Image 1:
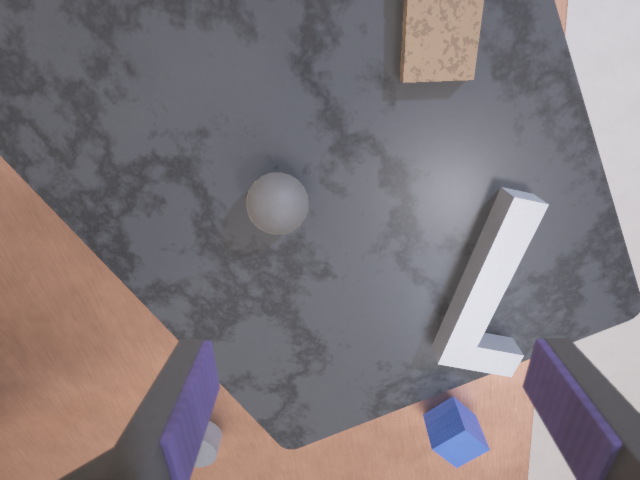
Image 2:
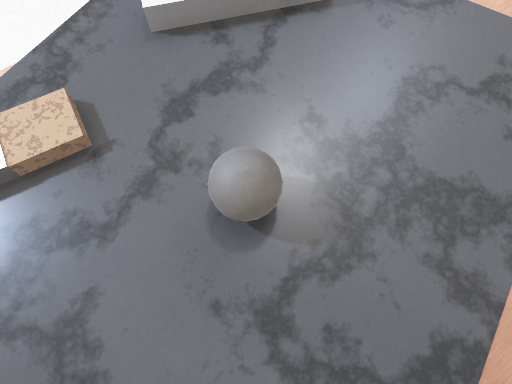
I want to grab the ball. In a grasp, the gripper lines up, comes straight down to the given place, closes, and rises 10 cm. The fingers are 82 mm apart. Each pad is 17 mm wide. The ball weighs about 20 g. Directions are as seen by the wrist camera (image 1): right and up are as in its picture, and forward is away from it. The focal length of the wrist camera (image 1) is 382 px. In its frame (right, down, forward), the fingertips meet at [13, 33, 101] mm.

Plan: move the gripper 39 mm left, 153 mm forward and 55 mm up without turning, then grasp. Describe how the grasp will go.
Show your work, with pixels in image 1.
Open fingertips: [219, 207] and [342, 205]
Their height above the table: 16 mm
Way in: clear.
The fingers overlap it by 25 mm from their tips.
Width at the pads: 39 mm
Once gripped, the pads press on it head-on.
Weight: about 20 g
Center of mass: [277, 203], 3 mm horizontally from the middle of where it's gripped
The pads can hold that.
Answer: It's held firmly, and lifts cleanly.

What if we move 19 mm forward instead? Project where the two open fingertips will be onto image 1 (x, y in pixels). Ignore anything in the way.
[232, 344] and [494, 343]

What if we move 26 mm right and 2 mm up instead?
[314, 355] and [628, 354]
